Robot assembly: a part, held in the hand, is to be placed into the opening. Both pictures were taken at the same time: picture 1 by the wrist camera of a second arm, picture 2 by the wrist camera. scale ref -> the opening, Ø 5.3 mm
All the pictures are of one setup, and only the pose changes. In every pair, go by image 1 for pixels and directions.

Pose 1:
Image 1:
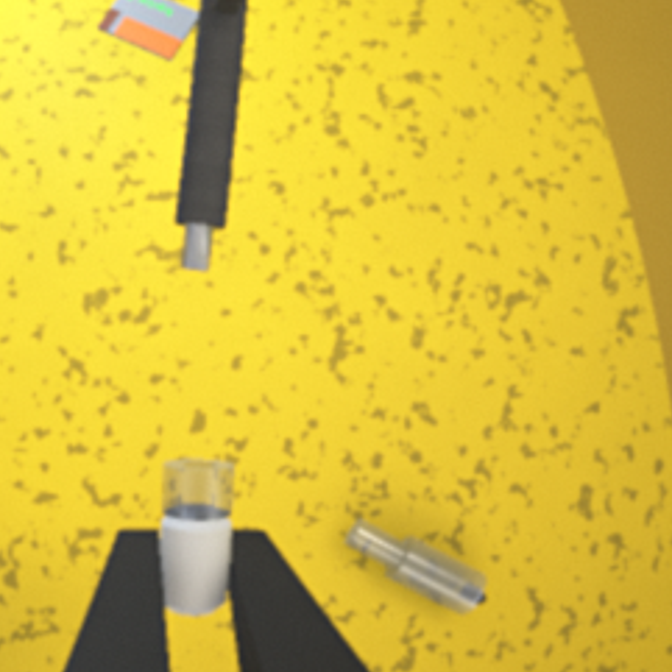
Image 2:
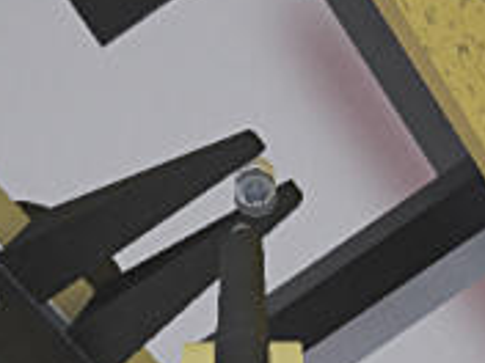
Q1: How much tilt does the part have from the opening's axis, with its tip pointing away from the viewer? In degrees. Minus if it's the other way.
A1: 3.2
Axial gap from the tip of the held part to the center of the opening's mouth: 30.2 mm

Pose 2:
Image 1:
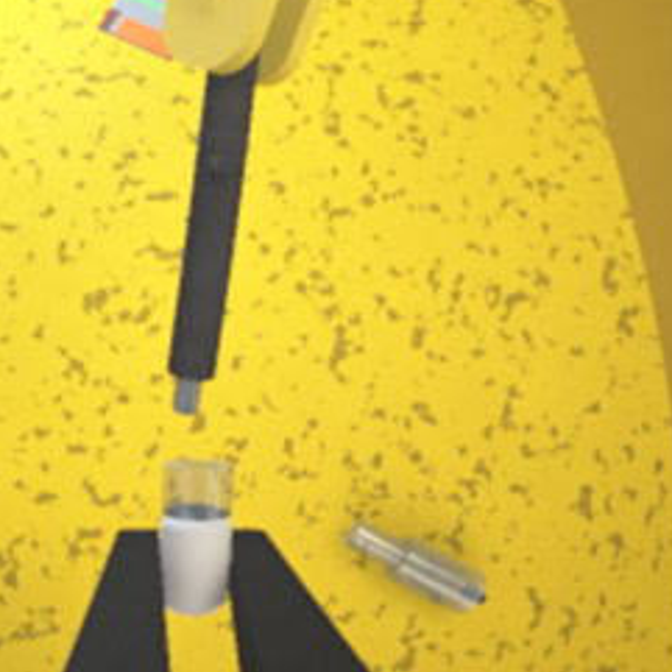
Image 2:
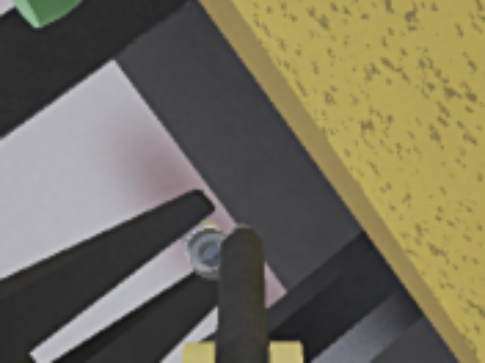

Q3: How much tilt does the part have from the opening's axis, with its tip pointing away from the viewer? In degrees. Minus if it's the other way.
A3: 15.7
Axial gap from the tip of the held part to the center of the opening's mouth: 7.8 mm

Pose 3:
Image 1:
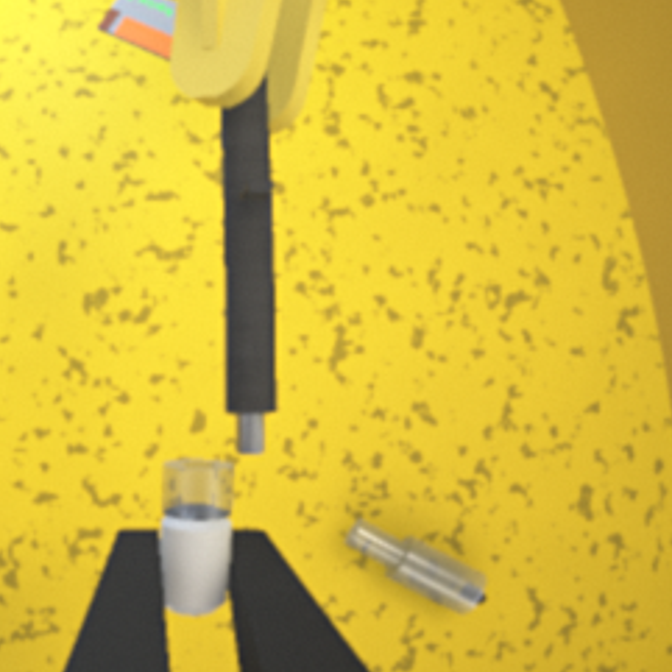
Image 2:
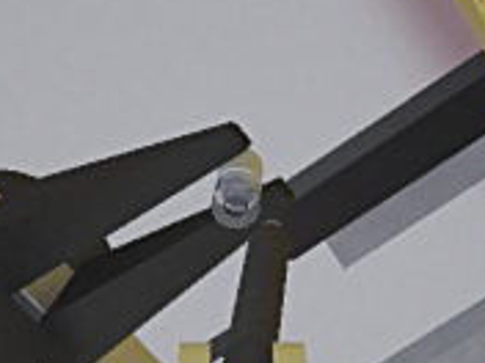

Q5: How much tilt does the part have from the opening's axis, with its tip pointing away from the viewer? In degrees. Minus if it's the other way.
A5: 2.3
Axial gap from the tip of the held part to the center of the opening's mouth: 1.4 mm

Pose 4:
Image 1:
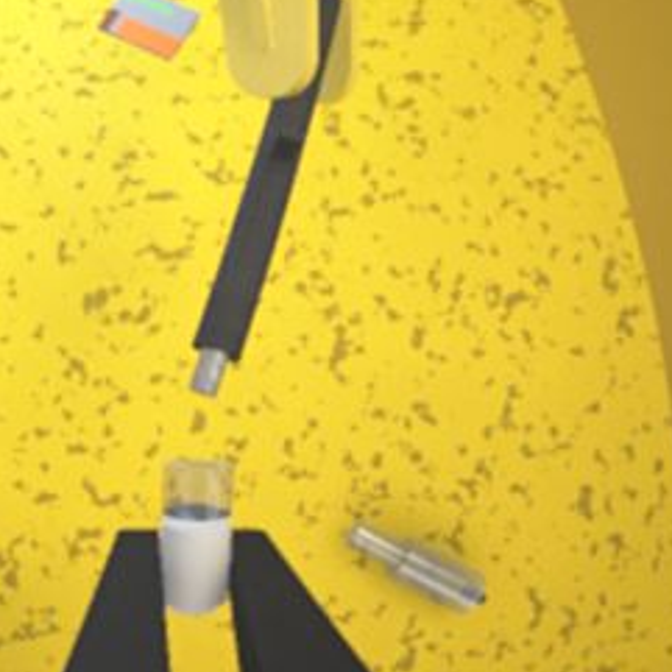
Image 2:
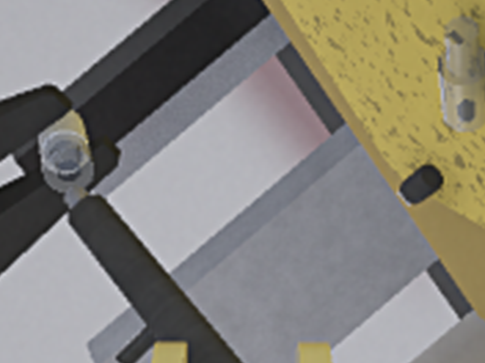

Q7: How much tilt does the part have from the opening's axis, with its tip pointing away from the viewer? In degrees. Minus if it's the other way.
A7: -11.8
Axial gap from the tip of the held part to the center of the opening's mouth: 11.3 mm

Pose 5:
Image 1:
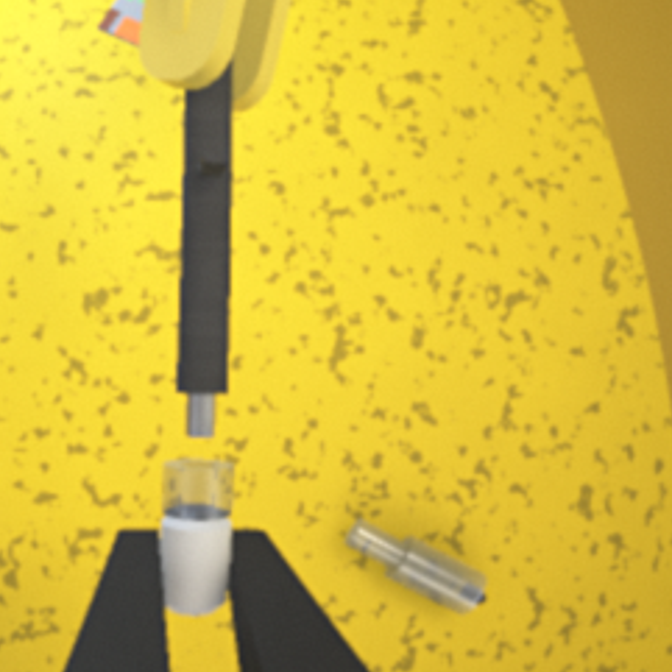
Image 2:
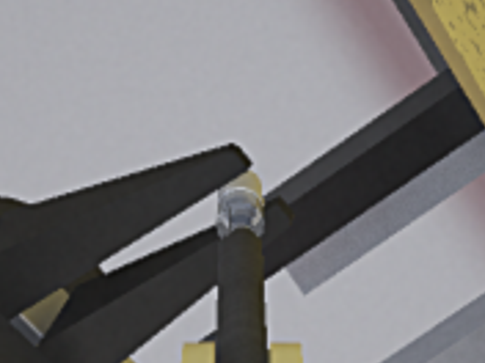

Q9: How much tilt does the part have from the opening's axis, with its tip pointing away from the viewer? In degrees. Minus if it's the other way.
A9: -0.2
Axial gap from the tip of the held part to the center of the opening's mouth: 4.5 mm
